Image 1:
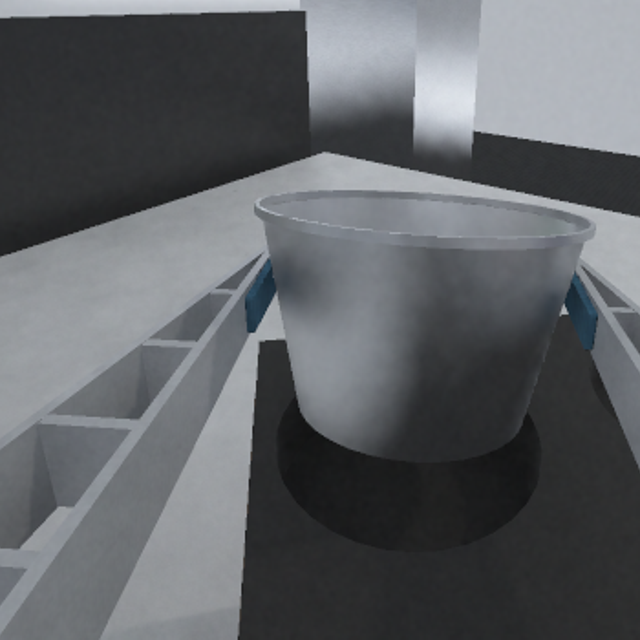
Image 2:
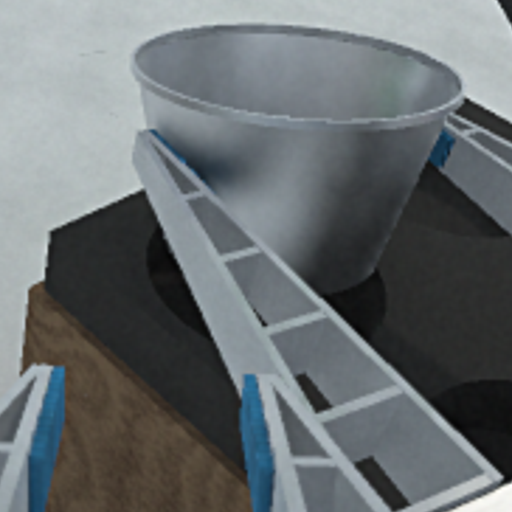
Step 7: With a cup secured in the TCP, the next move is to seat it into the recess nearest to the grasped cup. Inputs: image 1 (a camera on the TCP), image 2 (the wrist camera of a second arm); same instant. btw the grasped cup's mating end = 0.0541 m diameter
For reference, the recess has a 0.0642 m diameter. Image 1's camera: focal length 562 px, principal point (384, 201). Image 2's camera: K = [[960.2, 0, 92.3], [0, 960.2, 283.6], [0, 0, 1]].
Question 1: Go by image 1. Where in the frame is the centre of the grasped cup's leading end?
(409, 398)
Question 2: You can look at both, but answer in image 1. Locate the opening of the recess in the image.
(407, 430)
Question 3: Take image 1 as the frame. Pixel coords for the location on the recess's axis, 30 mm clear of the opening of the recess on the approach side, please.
(410, 326)
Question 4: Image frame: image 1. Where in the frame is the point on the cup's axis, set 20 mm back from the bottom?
(414, 319)
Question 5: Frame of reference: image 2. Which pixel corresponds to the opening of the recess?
(266, 272)
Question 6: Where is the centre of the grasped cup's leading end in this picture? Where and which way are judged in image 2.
(269, 244)
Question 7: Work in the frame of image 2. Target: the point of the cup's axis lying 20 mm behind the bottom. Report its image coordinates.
(279, 173)
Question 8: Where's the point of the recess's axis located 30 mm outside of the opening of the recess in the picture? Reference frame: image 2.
(296, 181)
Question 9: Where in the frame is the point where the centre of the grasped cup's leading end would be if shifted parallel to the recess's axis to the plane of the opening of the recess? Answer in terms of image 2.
(262, 267)
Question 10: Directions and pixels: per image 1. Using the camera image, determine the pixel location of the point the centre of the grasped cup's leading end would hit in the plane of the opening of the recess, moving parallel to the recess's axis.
(408, 424)
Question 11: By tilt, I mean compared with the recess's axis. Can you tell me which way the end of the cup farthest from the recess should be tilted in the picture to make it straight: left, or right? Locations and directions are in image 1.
Left
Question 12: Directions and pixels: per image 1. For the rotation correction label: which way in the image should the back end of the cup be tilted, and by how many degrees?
Left, 2°
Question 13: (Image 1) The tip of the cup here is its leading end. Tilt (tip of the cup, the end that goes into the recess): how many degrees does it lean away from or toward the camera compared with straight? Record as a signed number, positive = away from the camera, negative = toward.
-14°
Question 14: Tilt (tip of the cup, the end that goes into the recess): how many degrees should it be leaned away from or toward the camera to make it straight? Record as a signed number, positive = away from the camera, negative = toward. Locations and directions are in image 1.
14°
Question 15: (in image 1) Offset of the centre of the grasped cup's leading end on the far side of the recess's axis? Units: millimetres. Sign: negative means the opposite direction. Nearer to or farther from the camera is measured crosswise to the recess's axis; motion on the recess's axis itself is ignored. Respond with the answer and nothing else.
2.1
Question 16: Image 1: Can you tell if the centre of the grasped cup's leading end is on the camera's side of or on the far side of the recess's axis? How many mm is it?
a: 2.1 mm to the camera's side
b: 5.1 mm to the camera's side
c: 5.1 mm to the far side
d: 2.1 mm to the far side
d
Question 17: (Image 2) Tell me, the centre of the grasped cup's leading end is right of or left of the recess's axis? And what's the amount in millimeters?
1.4 mm left
